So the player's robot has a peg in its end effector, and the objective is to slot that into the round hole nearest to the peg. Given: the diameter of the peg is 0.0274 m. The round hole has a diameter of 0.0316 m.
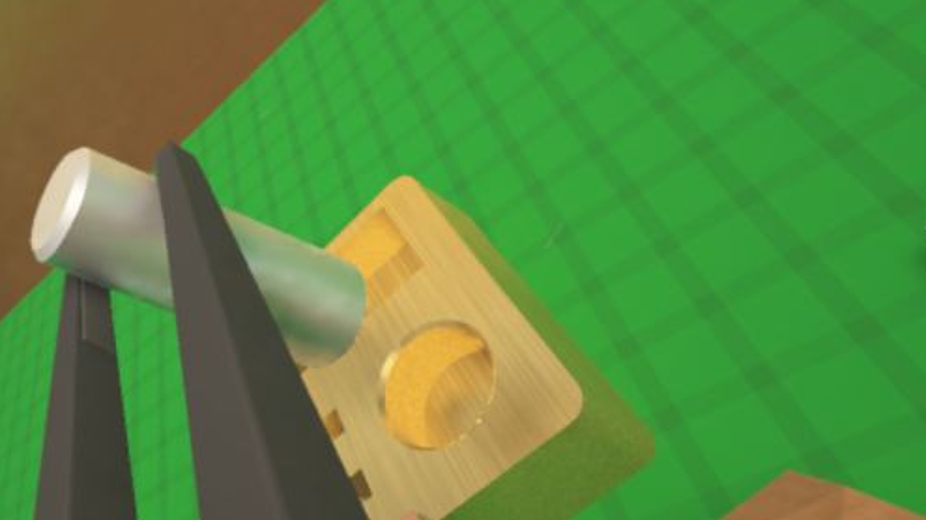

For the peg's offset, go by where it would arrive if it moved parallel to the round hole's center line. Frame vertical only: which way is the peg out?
Toward the top
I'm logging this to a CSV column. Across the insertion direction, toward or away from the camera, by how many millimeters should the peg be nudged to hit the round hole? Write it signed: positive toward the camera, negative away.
3.8
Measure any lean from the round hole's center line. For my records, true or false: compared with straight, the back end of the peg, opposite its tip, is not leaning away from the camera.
False
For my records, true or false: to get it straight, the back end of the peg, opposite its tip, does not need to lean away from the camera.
True
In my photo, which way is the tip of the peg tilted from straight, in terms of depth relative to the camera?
Toward the camera
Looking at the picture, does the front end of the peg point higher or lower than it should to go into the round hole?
higher
